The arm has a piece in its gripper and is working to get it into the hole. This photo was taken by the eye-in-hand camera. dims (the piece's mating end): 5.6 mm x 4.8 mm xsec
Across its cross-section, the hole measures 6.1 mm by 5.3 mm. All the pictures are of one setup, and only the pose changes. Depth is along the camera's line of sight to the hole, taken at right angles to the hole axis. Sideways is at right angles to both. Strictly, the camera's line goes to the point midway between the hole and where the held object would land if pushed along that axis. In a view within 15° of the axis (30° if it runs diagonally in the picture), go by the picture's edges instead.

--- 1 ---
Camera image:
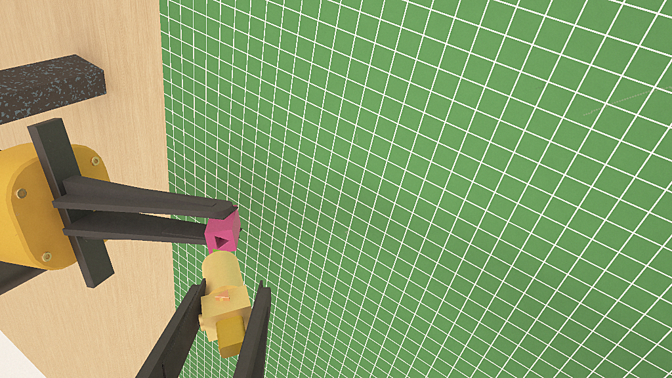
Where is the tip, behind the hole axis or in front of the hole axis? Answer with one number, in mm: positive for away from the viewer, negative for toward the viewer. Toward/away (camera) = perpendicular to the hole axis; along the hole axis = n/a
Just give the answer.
-2.8

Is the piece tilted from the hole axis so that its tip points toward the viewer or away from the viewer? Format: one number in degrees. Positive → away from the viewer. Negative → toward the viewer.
4

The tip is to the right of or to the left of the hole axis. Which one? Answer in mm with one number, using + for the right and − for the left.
0.2

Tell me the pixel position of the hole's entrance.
[220, 242]

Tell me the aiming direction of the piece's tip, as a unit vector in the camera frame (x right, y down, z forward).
[-0.30, -0.35, 0.88]

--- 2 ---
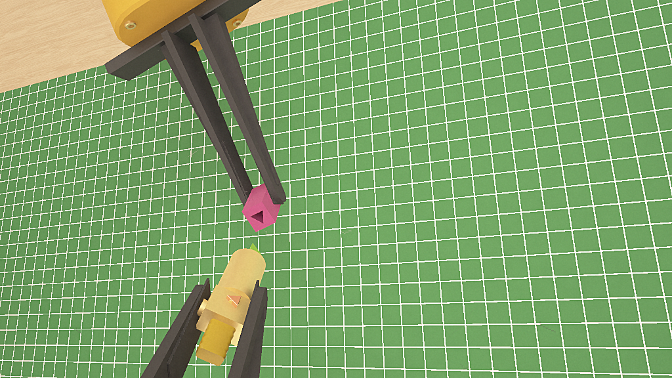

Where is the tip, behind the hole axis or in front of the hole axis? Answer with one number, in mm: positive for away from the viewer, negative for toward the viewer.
1.3

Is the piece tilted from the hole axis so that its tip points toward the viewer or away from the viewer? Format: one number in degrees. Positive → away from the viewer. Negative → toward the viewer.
-2

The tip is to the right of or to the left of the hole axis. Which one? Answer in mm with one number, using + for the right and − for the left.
2.4

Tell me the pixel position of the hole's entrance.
[258, 217]

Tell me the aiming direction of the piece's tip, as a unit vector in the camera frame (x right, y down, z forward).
[0.05, -0.41, 0.91]

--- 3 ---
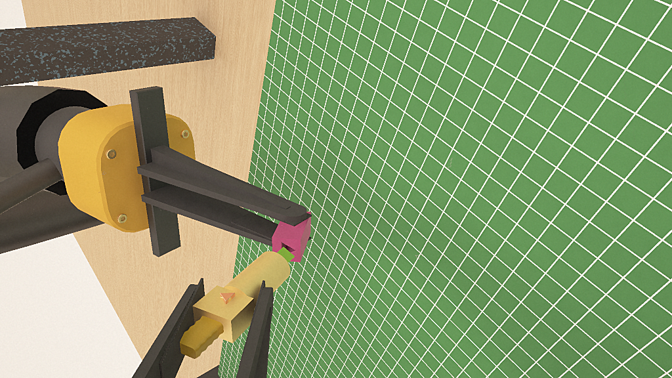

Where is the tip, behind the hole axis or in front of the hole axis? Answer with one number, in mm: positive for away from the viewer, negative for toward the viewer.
-1.6

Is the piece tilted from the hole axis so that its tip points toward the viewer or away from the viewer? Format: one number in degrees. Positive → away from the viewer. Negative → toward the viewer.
-8

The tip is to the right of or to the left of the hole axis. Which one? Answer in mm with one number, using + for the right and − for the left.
1.0

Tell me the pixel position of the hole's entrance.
[286, 249]

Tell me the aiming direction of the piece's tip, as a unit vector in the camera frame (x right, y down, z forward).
[0.43, -0.37, 0.83]

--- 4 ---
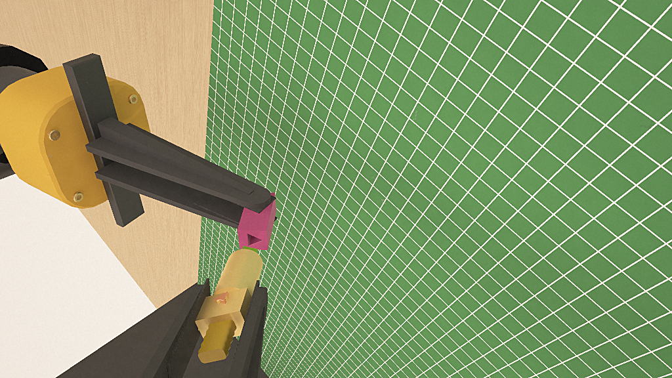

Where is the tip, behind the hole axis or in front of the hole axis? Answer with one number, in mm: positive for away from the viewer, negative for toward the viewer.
1.7

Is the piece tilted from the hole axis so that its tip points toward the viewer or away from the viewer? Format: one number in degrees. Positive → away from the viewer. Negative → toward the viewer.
13

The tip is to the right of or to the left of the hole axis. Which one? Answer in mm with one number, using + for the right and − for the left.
-0.1

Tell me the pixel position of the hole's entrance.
[252, 240]

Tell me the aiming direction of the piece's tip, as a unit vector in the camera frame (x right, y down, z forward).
[0.01, -0.40, 0.92]
